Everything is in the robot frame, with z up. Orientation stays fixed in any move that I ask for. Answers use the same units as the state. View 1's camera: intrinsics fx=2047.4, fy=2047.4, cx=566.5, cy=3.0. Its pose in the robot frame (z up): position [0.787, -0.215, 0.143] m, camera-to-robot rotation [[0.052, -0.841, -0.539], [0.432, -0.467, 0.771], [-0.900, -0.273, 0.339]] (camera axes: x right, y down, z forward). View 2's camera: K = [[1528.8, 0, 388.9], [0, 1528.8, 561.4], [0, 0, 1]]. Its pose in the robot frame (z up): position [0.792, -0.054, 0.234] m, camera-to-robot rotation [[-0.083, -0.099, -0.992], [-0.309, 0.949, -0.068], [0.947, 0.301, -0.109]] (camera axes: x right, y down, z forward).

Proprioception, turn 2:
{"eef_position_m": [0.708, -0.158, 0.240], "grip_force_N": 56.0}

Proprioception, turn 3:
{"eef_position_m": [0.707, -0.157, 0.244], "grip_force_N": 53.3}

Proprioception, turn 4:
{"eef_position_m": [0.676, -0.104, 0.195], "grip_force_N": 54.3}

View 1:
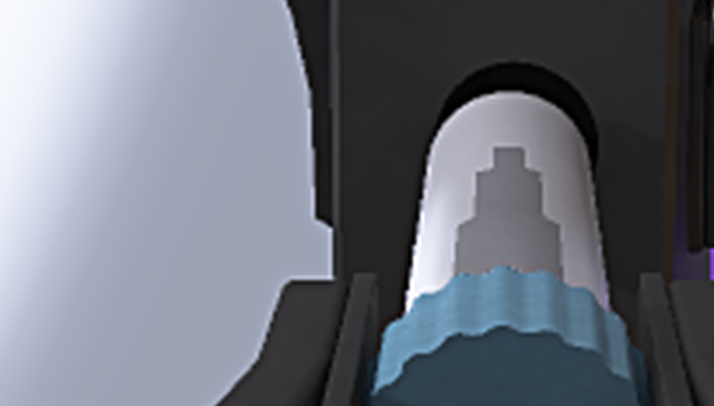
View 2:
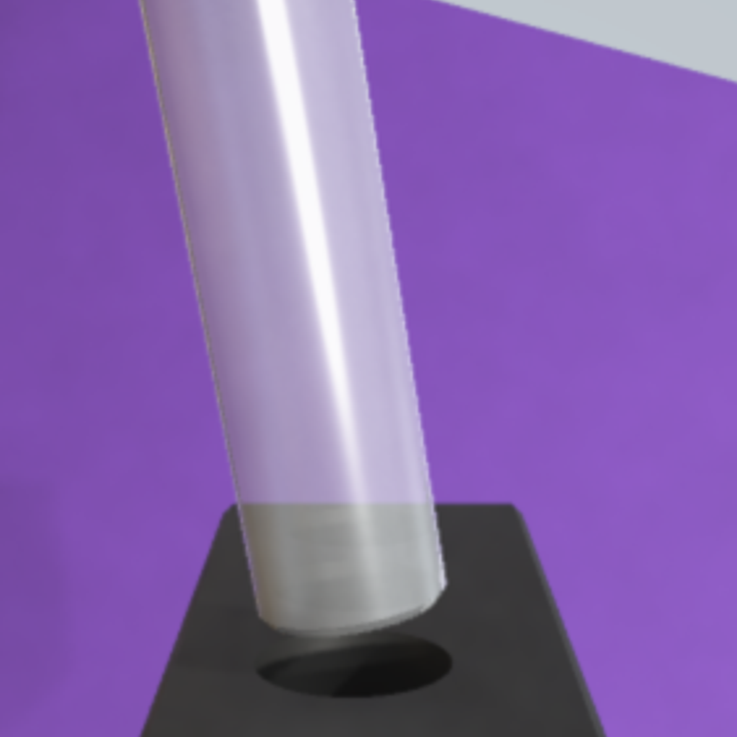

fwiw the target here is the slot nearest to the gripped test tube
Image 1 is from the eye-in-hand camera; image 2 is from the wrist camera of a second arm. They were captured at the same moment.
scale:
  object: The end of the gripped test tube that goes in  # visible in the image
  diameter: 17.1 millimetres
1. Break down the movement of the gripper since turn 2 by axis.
[-0.032, 0.054, -0.045]

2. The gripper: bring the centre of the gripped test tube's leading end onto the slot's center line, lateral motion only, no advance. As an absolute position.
[0.678, -0.103, 0.195]
